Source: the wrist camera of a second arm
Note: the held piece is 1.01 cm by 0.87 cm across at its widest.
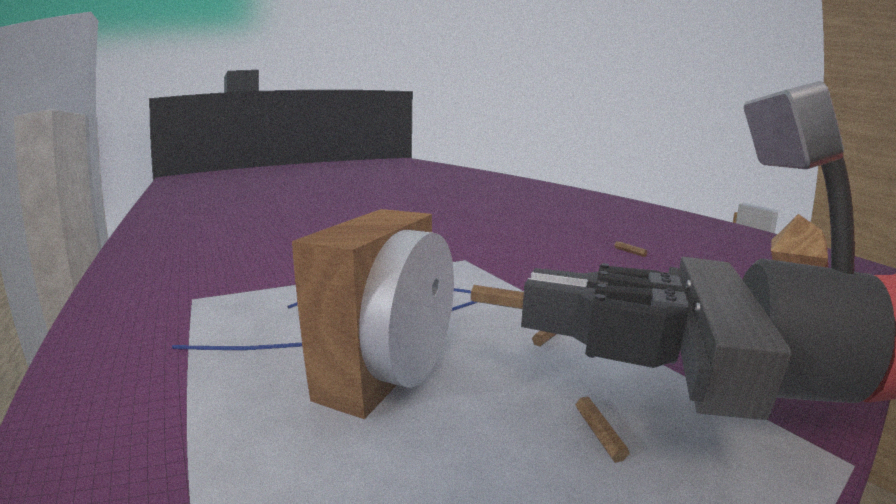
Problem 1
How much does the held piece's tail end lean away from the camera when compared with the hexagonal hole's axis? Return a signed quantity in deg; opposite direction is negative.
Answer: 0.0
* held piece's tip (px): (473, 293)
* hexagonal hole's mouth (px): (435, 287)
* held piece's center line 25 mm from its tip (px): (517, 299)
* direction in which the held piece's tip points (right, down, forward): [-0.93, -0.12, 0.34]
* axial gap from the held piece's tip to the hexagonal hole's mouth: 22.4 mm
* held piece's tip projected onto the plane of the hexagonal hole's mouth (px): (435, 287)
